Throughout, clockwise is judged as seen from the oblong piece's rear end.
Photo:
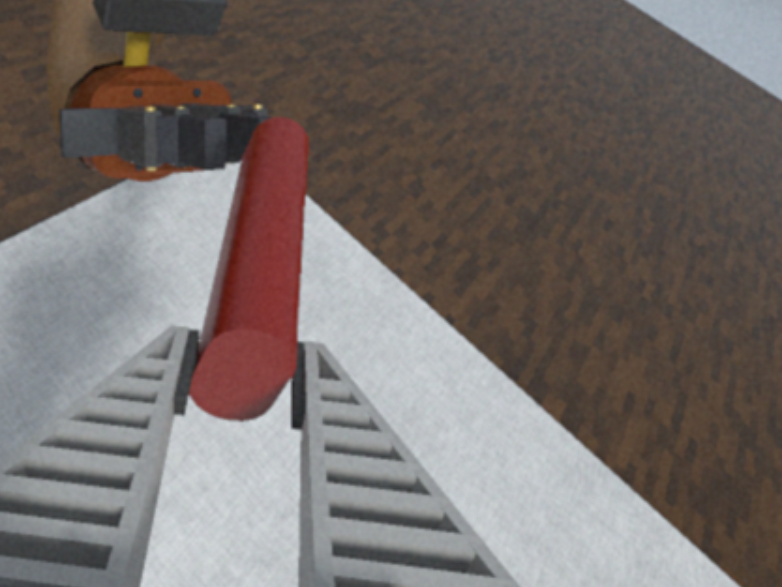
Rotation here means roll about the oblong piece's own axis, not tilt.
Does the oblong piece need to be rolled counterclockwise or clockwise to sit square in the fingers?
Counterclockwise
